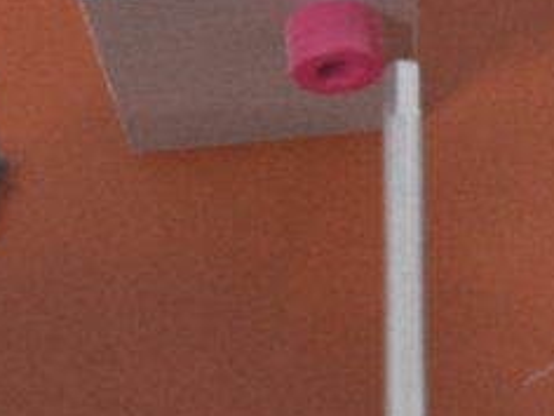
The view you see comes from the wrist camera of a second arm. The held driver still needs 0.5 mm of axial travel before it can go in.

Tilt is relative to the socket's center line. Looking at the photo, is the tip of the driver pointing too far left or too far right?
It's pointing too far right.
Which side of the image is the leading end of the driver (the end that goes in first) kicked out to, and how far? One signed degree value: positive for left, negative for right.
-5.8°
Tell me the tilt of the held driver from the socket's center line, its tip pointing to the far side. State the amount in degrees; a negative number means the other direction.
+4.0
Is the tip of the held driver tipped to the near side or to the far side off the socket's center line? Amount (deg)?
Far side, 4.0°
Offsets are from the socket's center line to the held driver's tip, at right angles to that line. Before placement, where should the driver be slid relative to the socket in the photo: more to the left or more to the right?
It should be slid more to the left.
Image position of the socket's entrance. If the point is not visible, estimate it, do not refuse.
(338,73)
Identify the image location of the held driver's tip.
(403,69)
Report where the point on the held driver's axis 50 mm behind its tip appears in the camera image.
(405,369)
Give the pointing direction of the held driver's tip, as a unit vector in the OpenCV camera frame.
[0.00, -0.91, 0.41]
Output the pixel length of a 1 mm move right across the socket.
6.4
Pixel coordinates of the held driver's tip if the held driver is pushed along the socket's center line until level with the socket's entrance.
(403,66)
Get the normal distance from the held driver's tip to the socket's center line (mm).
10.2 mm
